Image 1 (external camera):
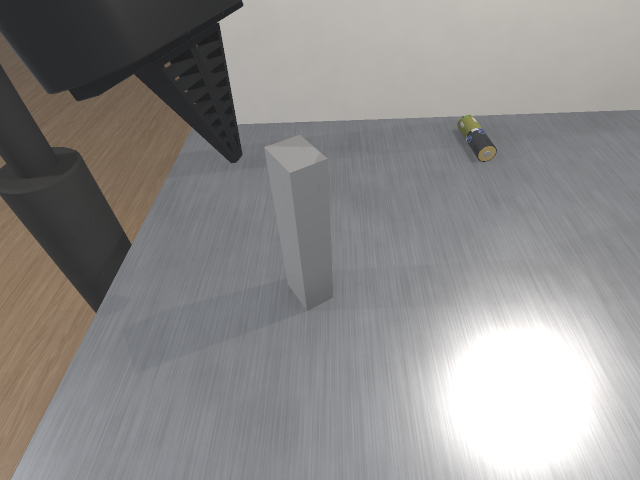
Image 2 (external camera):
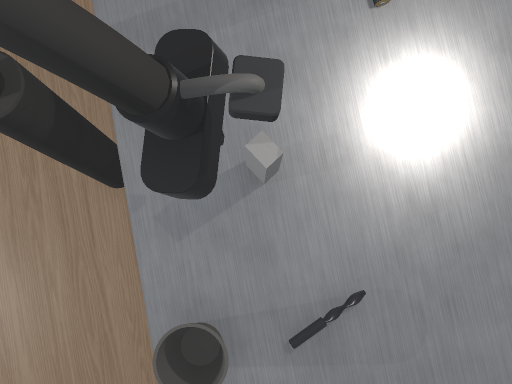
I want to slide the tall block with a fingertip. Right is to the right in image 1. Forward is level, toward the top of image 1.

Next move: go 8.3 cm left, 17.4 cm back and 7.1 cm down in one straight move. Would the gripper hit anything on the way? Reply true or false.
true
